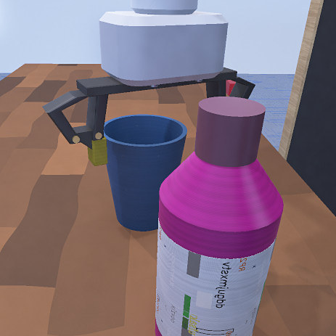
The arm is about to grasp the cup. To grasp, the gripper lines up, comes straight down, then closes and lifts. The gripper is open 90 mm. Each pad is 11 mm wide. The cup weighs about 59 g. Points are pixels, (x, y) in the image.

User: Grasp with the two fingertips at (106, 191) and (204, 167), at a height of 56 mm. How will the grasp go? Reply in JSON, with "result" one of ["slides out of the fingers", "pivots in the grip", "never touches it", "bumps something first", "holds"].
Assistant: {"result": "slides out of the fingers"}
